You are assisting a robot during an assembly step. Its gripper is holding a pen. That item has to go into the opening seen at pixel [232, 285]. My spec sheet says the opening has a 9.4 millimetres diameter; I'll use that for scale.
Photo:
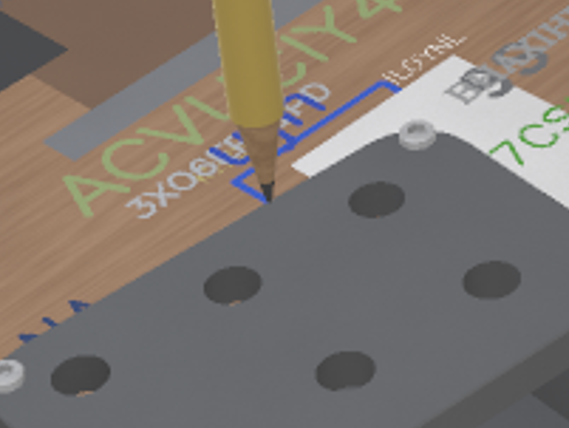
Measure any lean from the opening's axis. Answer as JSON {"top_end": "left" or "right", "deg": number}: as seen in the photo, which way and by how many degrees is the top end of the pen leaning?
{"top_end": "right", "deg": 2}

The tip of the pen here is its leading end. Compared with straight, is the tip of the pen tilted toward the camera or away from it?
The tip is tilted 2° toward the camera.

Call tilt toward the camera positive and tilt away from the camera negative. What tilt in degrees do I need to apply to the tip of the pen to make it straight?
-2°

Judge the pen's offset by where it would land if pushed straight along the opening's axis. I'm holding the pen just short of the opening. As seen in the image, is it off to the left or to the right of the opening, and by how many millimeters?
To the right, 8.1 mm

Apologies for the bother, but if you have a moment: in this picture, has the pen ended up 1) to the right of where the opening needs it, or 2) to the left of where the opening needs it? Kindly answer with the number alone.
1

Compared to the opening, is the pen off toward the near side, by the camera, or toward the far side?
Toward the near side, 6.9 mm.

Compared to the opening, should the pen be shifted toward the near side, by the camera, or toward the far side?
Toward the far side, 6.9 mm.

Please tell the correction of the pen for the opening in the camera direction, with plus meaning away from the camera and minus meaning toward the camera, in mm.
+6.9 mm
